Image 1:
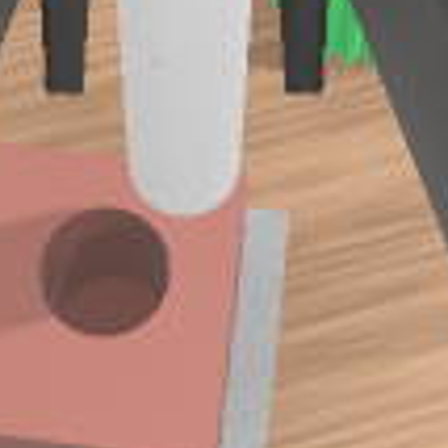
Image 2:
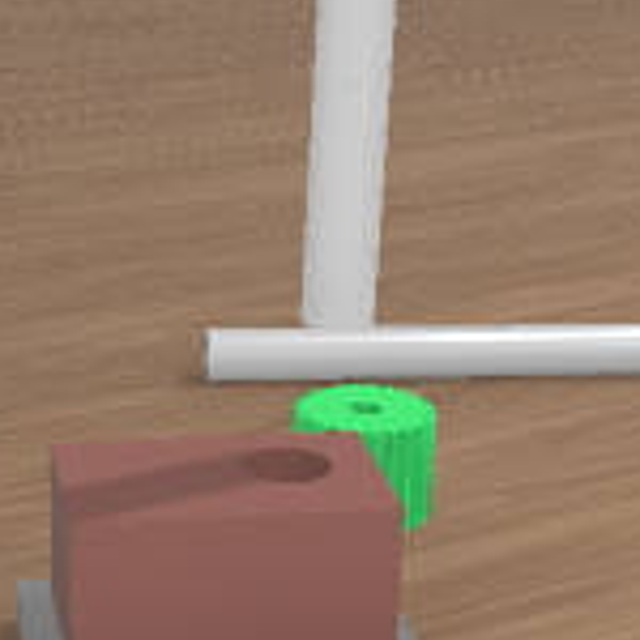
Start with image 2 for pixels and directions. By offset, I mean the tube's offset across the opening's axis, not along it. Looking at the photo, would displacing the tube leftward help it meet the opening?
Yes
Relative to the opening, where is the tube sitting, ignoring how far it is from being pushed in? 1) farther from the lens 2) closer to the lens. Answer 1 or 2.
1
